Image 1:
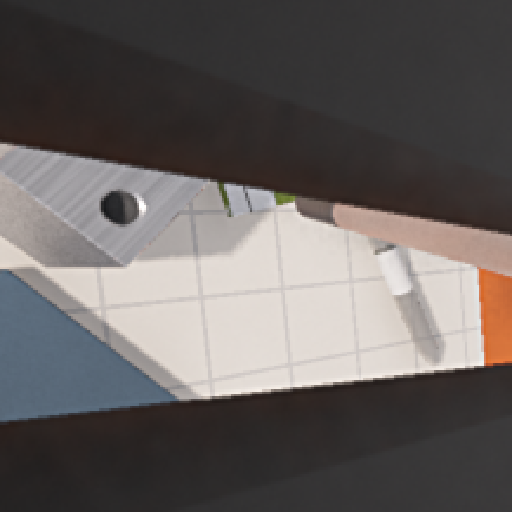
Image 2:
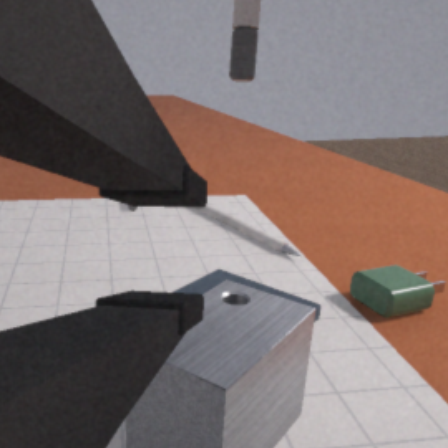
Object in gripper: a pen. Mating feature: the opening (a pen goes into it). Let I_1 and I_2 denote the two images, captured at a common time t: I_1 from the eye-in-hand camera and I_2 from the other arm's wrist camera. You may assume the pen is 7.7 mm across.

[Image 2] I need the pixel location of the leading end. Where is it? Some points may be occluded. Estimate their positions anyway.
(241, 80)

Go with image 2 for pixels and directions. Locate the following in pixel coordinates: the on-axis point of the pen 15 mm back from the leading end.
(245, 27)

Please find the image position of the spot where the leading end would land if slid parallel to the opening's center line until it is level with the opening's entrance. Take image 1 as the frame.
(134, 210)

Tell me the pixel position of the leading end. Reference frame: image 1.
(309, 201)

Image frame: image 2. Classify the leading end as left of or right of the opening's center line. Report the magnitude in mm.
left, 3 mm

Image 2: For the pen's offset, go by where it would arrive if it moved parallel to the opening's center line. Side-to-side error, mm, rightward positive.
-3 mm

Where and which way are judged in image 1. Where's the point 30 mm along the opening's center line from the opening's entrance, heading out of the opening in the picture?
(186, 203)

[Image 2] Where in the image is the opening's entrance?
(235, 298)

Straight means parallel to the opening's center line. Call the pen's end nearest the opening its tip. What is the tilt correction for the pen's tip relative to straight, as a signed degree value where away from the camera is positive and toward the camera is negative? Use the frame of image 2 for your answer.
+11°

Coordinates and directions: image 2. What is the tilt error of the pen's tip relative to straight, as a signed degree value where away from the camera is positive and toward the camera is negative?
-11°

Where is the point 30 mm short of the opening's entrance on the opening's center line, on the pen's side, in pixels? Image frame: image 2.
(241, 217)

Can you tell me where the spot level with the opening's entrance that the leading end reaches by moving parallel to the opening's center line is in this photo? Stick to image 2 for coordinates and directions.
(227, 297)

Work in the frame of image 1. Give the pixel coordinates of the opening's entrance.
(122, 207)

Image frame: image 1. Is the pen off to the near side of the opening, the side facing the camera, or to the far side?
far

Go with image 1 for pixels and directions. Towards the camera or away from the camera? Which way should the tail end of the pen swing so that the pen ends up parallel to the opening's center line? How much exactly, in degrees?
away, 4 degrees

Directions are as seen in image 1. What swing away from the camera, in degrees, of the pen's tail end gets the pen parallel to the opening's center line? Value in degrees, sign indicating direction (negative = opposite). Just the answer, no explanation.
4
